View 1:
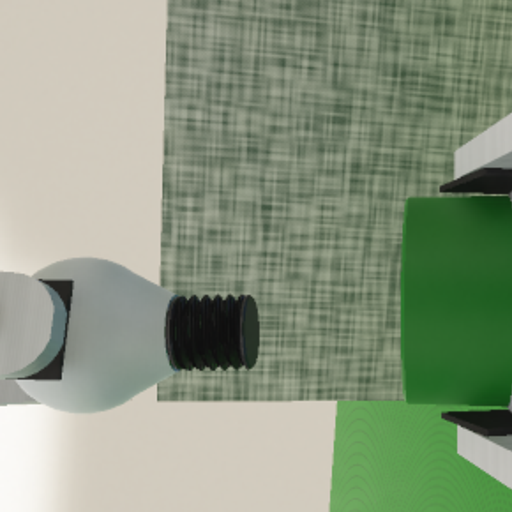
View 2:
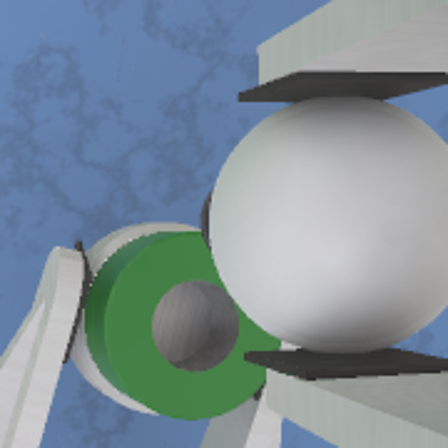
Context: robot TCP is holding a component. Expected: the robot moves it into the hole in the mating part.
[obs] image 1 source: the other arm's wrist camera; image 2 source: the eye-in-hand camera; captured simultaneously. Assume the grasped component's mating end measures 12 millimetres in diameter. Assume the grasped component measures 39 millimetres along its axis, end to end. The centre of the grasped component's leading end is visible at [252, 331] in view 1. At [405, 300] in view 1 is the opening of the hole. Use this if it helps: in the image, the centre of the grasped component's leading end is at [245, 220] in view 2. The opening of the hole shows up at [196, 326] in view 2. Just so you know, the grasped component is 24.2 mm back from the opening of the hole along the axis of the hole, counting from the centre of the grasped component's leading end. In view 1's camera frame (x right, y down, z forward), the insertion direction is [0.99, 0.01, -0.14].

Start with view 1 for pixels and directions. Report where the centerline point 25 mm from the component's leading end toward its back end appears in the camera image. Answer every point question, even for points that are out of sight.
[96, 334]
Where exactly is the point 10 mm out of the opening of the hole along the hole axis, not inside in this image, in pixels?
[330, 299]
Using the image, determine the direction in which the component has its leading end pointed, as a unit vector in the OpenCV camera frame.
[0.99, -0.02, -0.10]
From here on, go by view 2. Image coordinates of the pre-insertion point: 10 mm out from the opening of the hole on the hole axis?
[220, 332]
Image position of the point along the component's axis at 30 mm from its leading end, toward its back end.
[353, 225]
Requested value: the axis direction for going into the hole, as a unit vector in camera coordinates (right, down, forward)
[-0.23, 0.02, 0.97]
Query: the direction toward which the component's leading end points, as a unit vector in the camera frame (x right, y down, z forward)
[-0.19, -0.01, 0.98]
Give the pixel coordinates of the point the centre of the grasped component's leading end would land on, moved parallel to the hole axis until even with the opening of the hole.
[183, 222]
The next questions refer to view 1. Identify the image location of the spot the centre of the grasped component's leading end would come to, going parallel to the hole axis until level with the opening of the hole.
[409, 333]
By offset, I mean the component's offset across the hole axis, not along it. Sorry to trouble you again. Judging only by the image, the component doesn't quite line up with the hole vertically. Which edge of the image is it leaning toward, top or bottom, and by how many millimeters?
Bottom, 5 mm
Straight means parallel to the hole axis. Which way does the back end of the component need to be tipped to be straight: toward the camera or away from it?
The back end needs to be tipped away from the camera.
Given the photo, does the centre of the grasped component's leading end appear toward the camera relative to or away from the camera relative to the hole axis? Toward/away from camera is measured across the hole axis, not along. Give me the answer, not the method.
Away
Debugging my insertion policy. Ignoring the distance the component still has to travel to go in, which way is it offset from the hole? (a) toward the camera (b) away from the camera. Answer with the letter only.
b
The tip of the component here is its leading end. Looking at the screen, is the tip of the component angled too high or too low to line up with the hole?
Too high
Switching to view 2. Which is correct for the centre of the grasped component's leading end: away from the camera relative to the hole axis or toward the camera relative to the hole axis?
Toward
